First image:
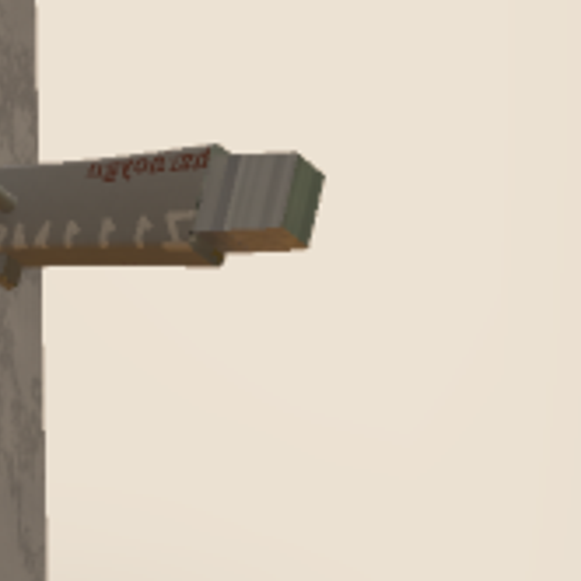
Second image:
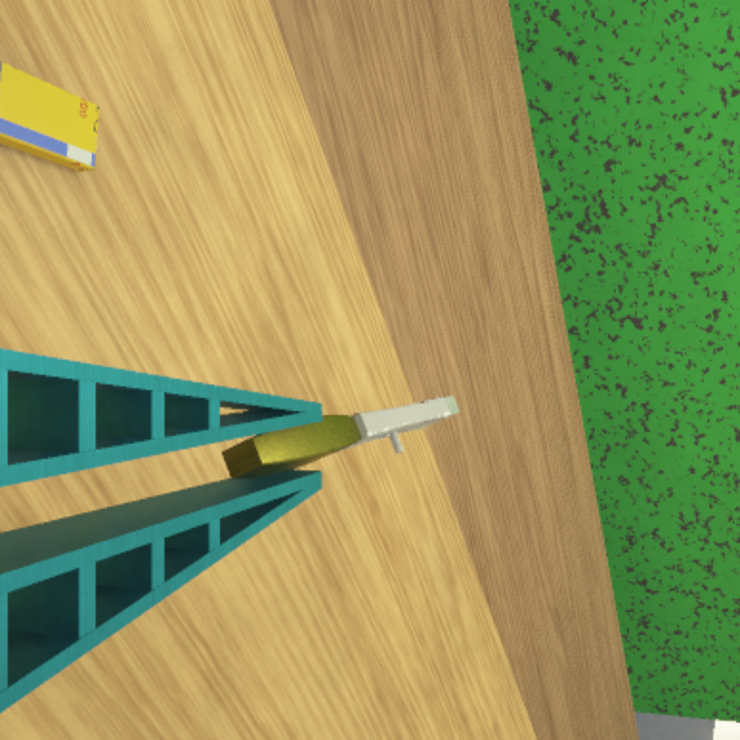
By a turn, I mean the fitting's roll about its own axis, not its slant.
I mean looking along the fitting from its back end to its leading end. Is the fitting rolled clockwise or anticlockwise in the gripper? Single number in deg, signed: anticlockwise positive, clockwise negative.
+24
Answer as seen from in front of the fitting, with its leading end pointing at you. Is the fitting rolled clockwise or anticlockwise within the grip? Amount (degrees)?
clockwise, 24 degrees
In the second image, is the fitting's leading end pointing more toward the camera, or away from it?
away
